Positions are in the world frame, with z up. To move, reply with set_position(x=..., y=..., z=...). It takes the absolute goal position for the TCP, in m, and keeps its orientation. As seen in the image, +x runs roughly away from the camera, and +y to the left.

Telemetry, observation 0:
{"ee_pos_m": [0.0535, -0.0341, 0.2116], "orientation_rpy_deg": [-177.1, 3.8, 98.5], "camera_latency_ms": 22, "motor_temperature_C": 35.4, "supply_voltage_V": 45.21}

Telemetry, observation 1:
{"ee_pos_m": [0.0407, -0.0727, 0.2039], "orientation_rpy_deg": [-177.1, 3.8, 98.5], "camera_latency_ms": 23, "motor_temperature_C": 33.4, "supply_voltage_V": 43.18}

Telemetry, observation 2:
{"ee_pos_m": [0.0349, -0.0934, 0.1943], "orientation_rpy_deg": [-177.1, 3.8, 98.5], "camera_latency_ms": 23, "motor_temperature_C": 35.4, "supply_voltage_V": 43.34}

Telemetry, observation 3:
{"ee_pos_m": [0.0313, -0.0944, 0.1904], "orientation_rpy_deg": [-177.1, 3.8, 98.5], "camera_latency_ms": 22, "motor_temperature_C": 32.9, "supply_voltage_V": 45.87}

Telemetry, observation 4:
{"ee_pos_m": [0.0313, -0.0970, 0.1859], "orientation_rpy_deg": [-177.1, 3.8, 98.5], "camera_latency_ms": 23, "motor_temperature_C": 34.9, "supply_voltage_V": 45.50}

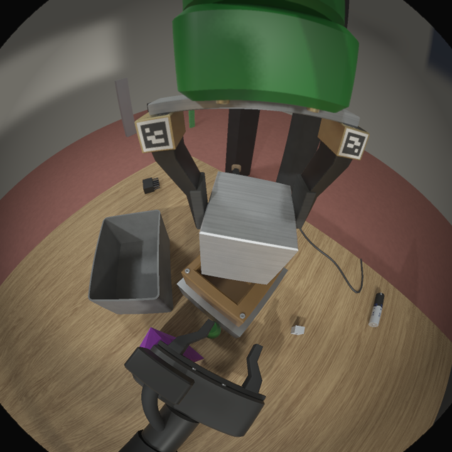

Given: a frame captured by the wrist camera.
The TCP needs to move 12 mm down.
set_position(x=0.0313, y=-0.0970, z=0.1739)
